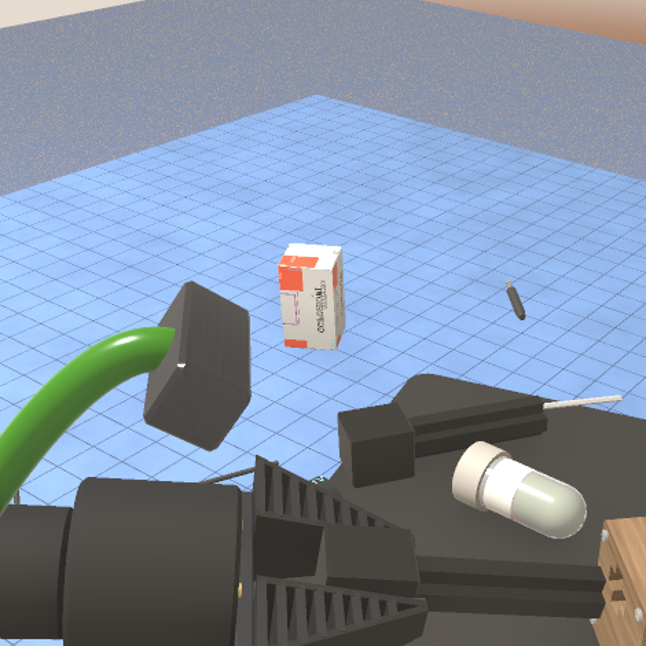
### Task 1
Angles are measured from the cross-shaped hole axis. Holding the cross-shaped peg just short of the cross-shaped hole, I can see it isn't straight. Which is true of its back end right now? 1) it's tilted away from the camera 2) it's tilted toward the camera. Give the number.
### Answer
2
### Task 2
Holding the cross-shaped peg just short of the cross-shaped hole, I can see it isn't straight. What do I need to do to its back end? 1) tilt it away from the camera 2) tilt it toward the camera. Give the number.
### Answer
1
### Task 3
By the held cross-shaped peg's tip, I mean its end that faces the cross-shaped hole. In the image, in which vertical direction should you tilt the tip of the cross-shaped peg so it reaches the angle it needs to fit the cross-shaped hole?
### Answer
Up
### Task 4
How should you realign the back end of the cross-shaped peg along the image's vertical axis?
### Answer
Tilt it down
